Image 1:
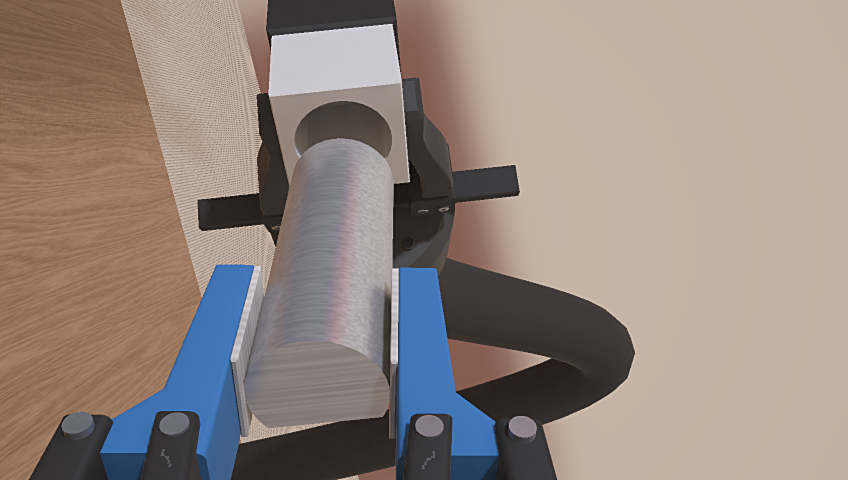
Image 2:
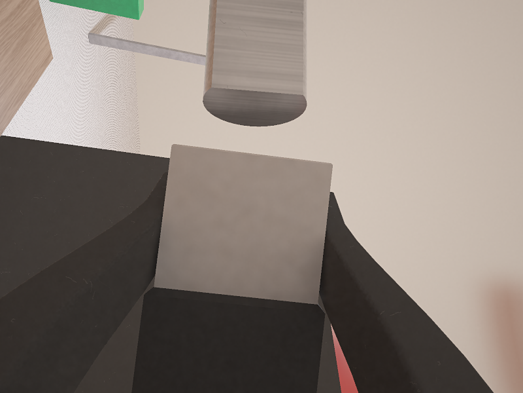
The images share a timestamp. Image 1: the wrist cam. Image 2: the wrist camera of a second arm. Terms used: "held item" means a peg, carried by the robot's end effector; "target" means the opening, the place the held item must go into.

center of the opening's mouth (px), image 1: [343, 142]
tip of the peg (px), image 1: [343, 183]
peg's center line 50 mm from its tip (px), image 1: [328, 300]
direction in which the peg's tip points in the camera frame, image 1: [-0.02, -0.57, 0.82]
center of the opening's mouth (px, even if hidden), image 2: [252, 163]
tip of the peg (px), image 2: [254, 105]
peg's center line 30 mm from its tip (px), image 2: [258, 8]
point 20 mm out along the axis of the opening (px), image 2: [260, 91]
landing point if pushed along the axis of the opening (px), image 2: [248, 161]
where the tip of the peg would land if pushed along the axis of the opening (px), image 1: [341, 149]
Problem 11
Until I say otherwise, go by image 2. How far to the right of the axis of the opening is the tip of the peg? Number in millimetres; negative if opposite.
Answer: -1.0
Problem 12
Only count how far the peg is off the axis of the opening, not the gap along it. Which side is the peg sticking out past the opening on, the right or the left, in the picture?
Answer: left
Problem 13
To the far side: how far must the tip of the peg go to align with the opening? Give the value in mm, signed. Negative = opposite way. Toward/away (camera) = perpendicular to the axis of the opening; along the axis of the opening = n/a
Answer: 2.6
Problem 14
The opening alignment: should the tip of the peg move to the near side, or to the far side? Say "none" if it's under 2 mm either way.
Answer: far side
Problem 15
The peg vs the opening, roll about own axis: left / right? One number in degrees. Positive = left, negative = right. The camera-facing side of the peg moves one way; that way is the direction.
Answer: -3
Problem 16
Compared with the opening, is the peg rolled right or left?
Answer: right
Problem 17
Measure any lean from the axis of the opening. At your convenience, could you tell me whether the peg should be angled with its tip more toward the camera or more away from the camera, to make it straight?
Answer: Away
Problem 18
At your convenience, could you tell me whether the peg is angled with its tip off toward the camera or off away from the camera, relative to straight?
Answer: Toward
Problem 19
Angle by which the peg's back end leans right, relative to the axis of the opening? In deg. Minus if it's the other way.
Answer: -4
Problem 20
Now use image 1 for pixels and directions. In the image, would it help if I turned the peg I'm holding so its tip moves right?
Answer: No
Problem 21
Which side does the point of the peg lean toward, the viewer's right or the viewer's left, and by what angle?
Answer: The viewer's right, 5°
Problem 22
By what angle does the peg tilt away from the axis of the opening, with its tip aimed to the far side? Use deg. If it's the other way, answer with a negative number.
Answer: 9
